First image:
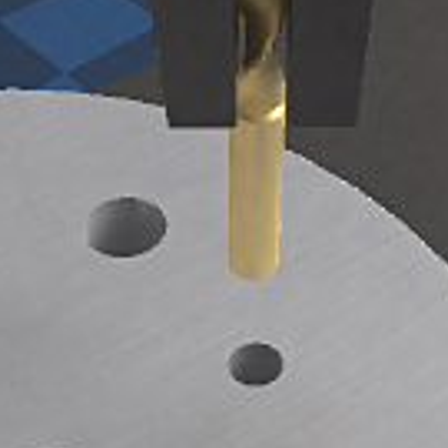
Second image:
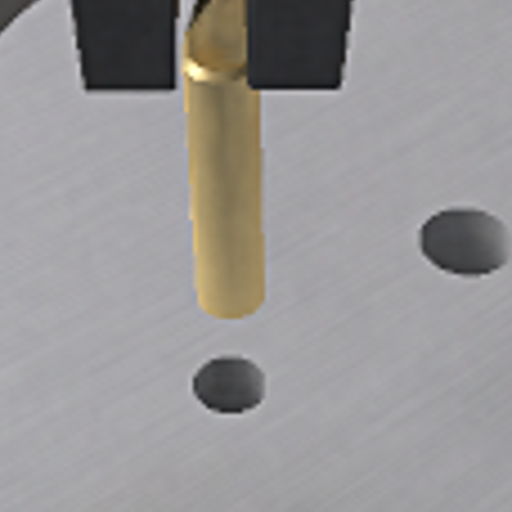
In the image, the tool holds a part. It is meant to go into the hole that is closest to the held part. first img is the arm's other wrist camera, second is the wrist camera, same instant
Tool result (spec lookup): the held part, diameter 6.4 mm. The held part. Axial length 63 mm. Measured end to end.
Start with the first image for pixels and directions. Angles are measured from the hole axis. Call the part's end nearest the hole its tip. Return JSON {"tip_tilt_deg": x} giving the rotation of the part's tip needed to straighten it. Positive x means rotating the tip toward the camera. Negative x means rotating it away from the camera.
{"tip_tilt_deg": 3}

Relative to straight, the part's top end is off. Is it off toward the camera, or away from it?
toward

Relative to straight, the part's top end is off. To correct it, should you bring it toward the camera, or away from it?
away

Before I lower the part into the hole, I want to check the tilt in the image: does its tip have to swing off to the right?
Yes

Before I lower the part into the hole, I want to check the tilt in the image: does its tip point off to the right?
No

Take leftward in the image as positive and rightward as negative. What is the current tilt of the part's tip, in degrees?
2°

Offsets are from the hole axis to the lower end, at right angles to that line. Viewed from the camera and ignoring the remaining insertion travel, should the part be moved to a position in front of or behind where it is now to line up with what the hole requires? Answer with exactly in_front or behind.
in_front

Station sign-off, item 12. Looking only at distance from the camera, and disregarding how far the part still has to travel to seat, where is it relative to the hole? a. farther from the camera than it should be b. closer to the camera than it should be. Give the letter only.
a

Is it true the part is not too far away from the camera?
No
